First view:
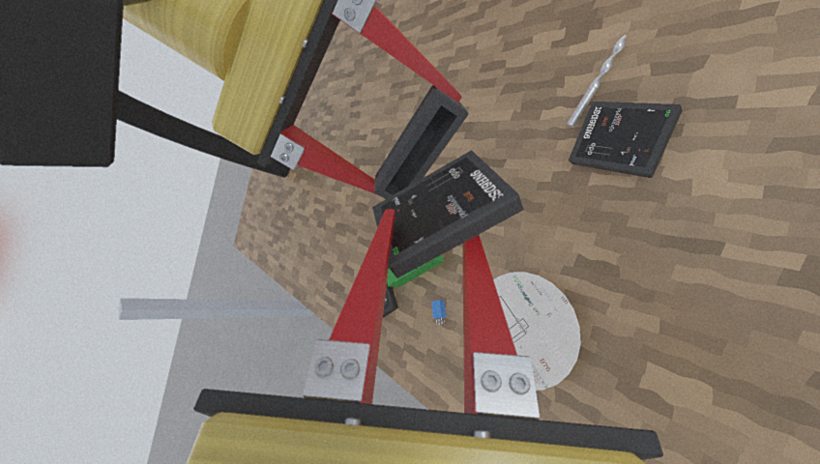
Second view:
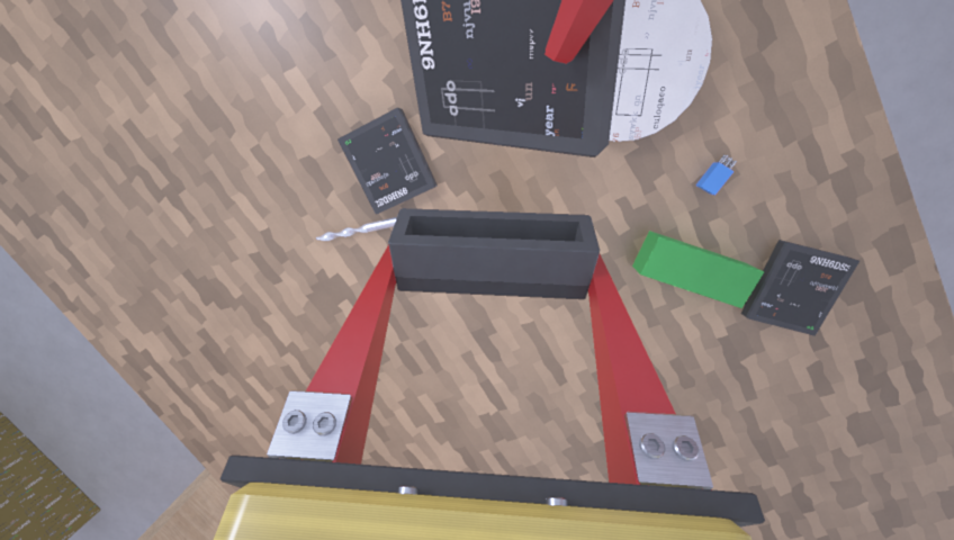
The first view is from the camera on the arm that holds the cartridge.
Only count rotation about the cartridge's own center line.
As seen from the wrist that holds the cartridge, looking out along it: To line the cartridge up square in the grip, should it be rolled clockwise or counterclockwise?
clockwise

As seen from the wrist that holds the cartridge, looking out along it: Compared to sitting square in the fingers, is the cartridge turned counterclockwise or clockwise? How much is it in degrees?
counterclockwise, 28 deg

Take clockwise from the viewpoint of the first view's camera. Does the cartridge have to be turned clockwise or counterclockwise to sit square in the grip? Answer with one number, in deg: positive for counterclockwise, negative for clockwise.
-28

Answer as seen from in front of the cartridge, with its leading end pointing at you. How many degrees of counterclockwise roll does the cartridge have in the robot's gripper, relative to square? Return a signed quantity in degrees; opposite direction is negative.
-28
